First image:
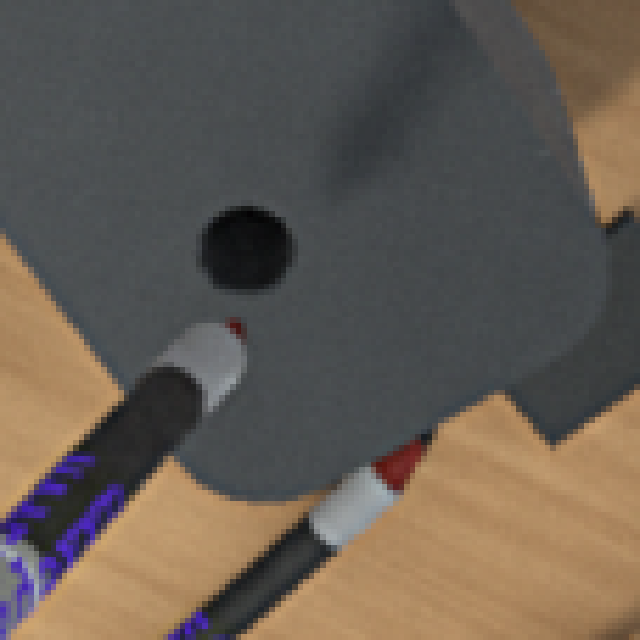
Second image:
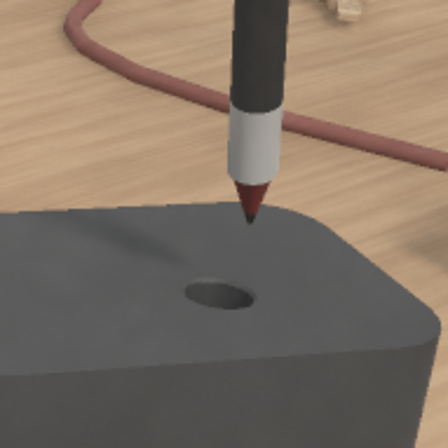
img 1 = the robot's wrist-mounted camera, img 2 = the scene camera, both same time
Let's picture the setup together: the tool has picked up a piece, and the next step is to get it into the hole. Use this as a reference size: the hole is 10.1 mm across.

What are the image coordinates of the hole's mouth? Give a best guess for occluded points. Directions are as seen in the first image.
(247, 251)
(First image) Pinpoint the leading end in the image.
(242, 321)
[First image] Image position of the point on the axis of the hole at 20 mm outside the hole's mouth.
(243, 337)
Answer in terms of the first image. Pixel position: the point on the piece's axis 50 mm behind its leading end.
(49, 529)
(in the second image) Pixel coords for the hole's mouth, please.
(218, 293)
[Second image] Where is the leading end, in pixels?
(249, 223)
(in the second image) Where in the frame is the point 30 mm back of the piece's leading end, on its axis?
(259, 40)
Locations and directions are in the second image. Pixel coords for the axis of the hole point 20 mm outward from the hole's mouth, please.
(241, 161)
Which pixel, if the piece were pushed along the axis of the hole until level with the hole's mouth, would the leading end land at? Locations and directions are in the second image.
(236, 297)
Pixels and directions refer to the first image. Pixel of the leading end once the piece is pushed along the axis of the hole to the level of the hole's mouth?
(244, 273)
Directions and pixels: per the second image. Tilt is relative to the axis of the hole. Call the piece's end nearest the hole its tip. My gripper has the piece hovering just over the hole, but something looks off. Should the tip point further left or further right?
Further left.
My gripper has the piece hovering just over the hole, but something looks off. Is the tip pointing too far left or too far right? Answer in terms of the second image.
Too far right.
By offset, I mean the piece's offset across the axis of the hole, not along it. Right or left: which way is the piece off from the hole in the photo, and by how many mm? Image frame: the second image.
Right, 2.6 mm
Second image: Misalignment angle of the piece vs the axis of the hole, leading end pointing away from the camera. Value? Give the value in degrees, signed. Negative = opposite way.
+17
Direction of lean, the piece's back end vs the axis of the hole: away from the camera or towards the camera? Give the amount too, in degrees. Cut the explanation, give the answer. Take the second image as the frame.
towards, 17 degrees
